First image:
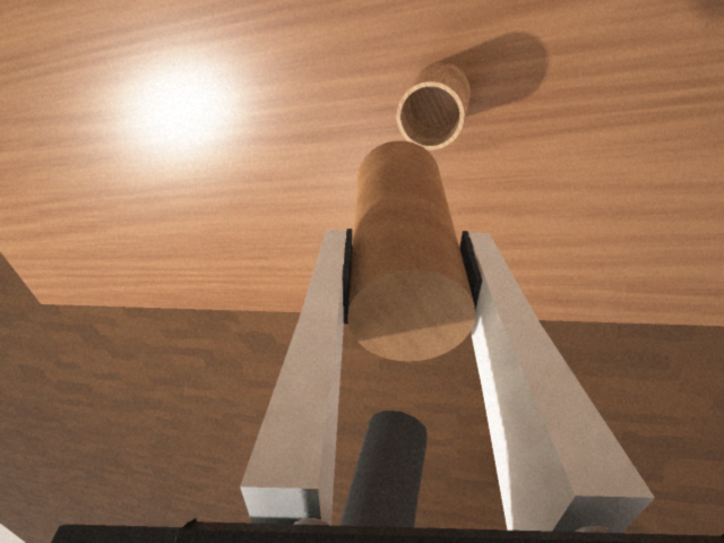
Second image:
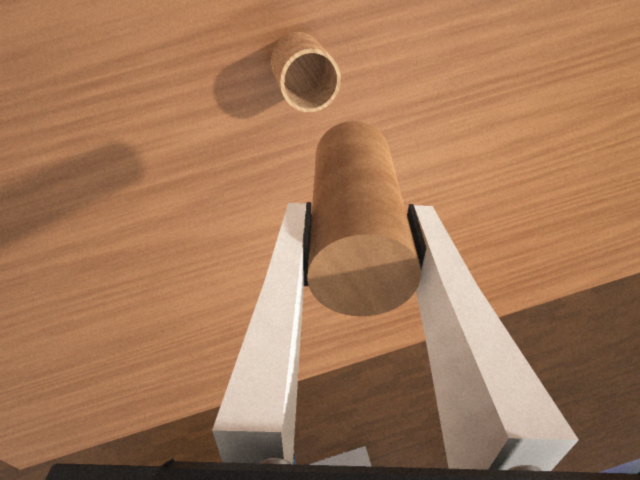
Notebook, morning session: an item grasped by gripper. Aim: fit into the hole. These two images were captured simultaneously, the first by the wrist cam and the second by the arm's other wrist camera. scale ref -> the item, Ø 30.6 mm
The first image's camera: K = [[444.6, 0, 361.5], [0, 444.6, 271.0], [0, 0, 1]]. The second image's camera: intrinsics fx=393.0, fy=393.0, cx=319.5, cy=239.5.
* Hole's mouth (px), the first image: [429, 117]
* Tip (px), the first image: [398, 180]
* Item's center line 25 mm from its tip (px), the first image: [401, 215]
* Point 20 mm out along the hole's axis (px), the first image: [423, 130]
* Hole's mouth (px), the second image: [310, 82]
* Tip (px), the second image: [352, 156]
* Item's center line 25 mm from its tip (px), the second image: [355, 187]
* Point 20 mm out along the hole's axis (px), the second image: [318, 93]
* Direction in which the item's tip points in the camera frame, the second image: [0.02, -0.62, 0.78]
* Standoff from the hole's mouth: 85 mm
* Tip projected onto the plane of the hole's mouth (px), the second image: [310, 90]
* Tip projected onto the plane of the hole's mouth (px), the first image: [430, 108]
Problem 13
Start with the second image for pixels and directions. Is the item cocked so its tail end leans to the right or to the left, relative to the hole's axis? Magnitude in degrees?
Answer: 14° left
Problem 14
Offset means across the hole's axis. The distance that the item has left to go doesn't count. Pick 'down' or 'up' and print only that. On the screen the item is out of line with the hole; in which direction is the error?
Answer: down
